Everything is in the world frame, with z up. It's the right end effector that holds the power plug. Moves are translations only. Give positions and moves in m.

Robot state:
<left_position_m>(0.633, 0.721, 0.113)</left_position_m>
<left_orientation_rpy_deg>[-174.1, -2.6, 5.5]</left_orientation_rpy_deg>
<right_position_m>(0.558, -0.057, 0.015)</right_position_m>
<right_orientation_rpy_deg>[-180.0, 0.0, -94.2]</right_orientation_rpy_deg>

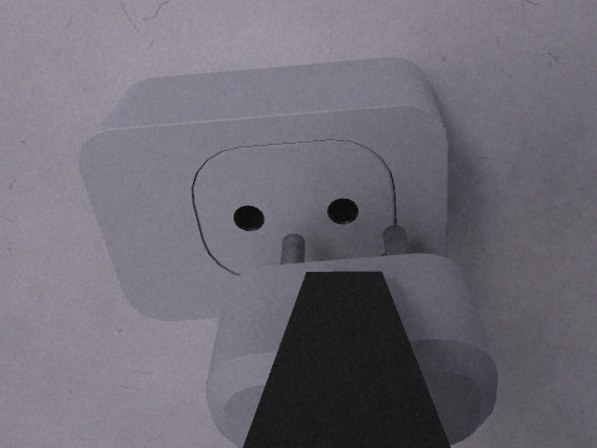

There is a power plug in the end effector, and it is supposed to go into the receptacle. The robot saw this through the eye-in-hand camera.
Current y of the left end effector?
0.721 m
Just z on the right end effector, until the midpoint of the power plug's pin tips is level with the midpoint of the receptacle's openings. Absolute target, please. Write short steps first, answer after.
Now at (0.558, -0.057, 0.015)
Move by (0.000, 0.000, -0.008)
x: 0.558 + 0.000 = 0.558
y: -0.057 + 0.000 = -0.057
z: 0.015 - 0.008 = 0.007
=> (0.558, -0.057, 0.007)
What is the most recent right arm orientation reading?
[-180.0, 0.0, -94.2]
